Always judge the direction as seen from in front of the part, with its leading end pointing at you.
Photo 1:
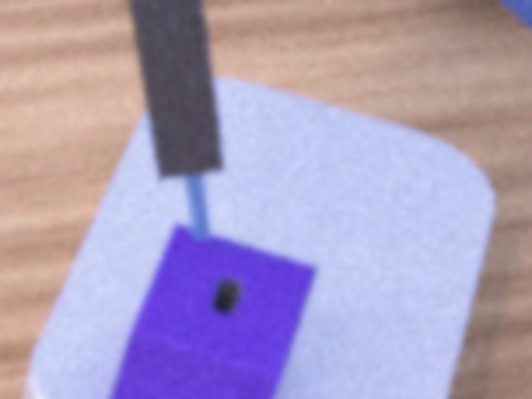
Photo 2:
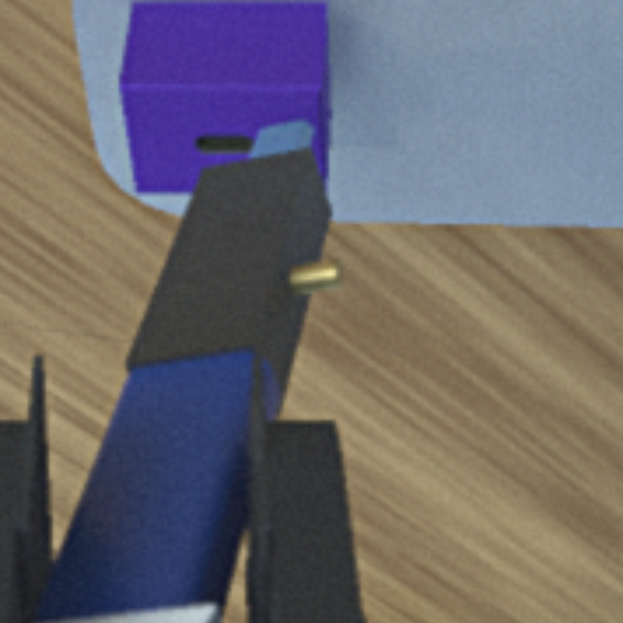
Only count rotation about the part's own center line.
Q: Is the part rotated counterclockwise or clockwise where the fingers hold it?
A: Clockwise

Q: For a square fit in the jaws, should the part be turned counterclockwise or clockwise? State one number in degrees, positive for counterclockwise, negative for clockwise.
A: 18

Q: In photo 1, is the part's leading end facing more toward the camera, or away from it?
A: Away
